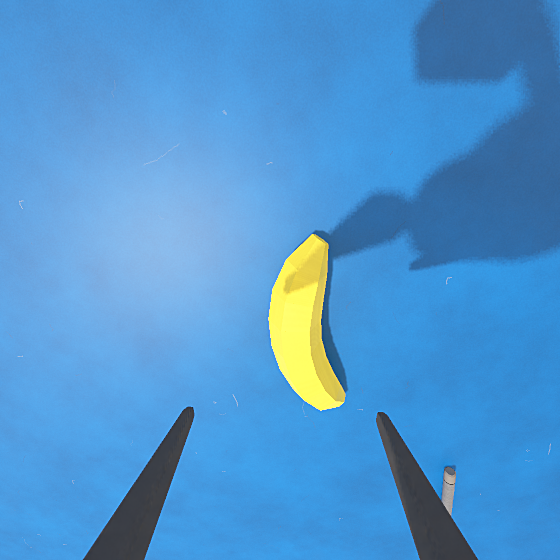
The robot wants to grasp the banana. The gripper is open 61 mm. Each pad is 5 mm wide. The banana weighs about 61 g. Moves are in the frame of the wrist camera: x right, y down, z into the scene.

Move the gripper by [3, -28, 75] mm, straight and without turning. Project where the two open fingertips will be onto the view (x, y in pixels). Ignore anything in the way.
[237, 306] and [337, 307]

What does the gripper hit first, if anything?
Nothing
